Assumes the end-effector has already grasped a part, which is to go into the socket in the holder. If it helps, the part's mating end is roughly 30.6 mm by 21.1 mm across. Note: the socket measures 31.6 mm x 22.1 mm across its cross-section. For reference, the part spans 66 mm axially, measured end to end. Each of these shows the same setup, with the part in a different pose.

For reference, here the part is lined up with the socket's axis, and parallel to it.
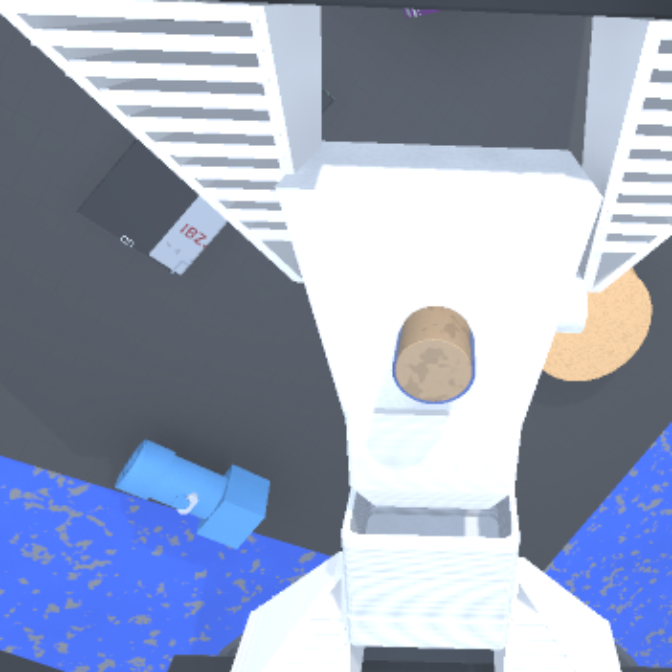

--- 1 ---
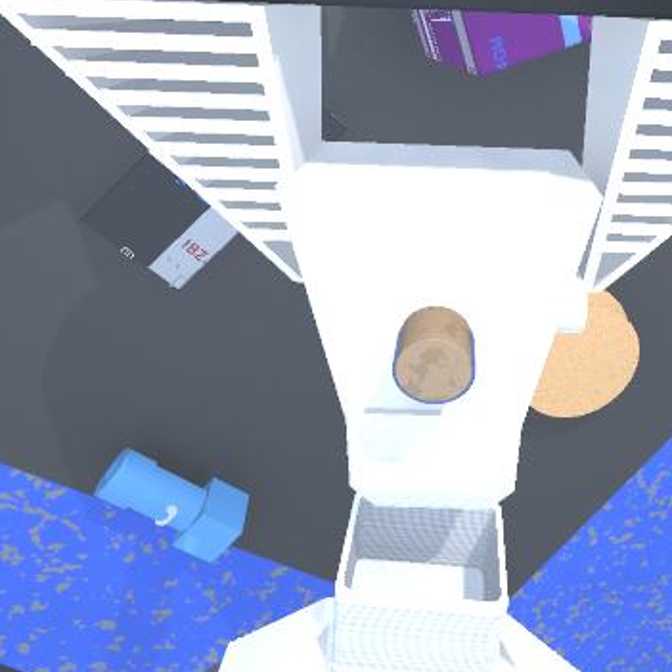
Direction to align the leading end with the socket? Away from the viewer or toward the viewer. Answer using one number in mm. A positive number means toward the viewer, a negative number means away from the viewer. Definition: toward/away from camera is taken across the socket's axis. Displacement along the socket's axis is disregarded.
2.9
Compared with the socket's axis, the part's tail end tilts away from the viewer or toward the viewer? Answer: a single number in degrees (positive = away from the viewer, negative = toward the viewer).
-0.6
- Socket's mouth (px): (425, 543)

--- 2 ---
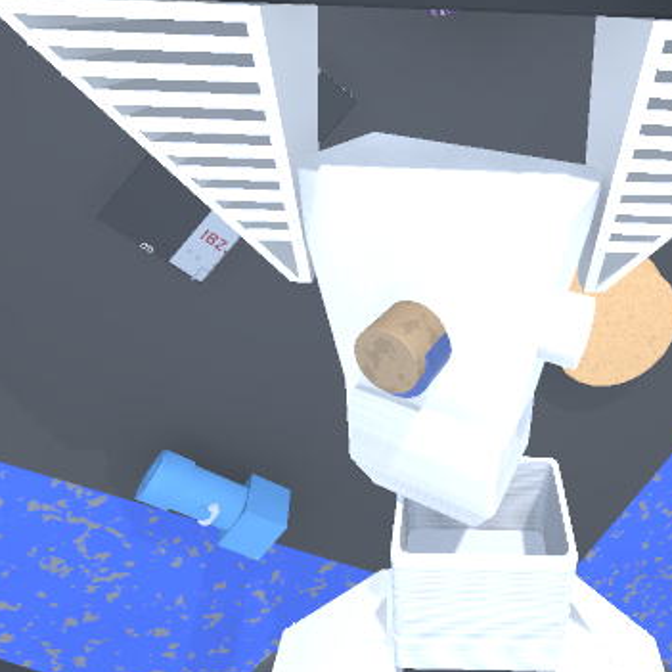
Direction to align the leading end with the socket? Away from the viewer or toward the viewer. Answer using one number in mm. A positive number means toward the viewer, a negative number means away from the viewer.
4.2
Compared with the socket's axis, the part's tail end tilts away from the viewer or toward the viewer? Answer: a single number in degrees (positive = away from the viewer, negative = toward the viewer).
-0.2
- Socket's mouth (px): (482, 502)

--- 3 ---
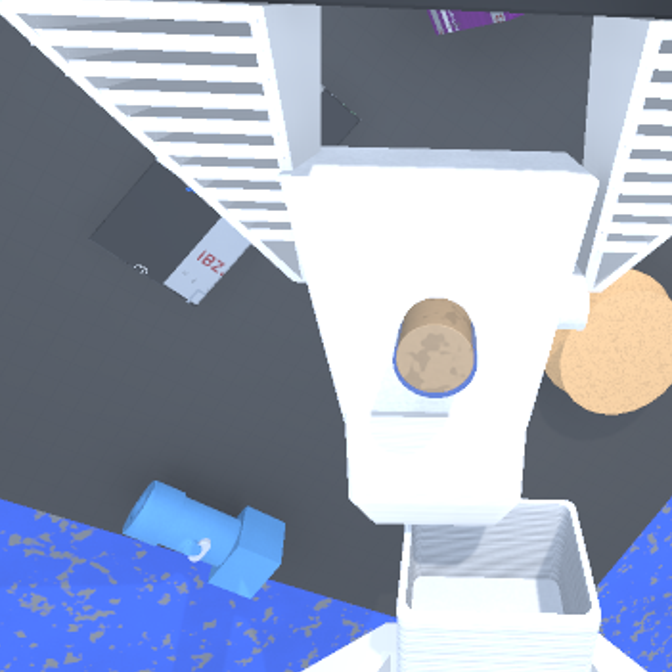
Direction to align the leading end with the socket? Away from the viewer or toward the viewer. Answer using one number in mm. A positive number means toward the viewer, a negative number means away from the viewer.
8.8
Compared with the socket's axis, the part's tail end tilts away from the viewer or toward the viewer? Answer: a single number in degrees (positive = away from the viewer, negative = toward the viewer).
3.6
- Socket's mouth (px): (495, 551)
